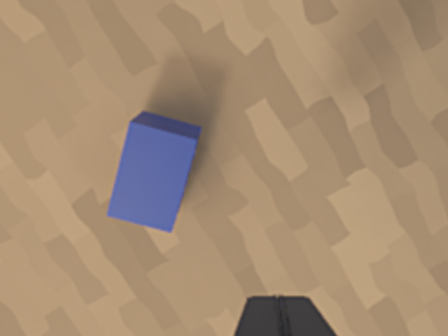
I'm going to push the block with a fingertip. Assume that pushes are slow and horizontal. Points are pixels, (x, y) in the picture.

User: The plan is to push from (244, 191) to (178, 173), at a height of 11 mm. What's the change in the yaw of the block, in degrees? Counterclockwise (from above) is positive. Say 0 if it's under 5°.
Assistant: 0

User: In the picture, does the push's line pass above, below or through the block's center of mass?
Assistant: Through it

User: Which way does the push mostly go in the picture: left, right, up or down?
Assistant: left
